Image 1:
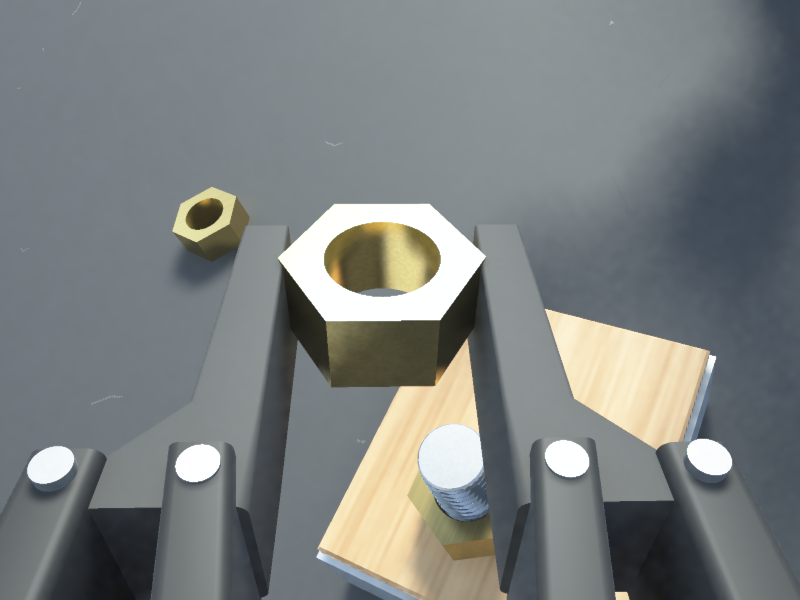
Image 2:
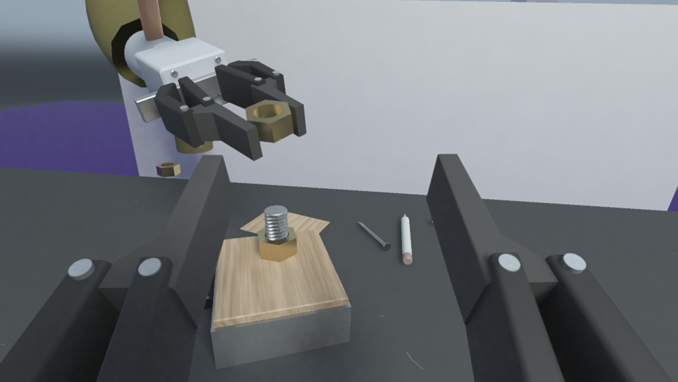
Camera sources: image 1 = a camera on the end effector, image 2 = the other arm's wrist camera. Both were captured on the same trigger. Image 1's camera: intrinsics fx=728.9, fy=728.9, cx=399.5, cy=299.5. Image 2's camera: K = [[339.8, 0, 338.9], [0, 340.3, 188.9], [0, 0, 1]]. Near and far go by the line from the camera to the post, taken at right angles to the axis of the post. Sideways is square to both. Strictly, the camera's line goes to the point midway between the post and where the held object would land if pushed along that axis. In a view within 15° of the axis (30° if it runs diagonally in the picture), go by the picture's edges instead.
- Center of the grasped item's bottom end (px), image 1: (382, 324)
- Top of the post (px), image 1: (451, 455)
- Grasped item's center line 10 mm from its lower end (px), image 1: (382, 276)
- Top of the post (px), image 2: (275, 209)
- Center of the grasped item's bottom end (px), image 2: (271, 130)
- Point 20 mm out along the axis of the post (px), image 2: (274, 182)
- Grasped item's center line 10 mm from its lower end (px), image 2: (268, 116)
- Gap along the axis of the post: 54.4 mm
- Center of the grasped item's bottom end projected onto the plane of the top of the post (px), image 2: (275, 209)
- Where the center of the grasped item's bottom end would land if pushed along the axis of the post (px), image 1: (452, 456)

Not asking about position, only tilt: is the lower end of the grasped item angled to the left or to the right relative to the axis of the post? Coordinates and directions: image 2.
Right

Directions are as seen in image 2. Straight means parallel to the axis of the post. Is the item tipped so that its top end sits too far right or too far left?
left

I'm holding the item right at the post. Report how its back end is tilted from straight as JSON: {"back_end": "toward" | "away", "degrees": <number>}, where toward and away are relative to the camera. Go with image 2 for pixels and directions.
{"back_end": "toward", "degrees": 19}

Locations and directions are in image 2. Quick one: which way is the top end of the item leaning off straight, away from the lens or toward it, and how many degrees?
Toward the lens, 19°

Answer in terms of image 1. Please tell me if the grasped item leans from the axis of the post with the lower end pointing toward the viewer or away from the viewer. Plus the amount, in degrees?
Toward, 5°

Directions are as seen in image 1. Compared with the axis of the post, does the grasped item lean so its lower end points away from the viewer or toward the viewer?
Toward
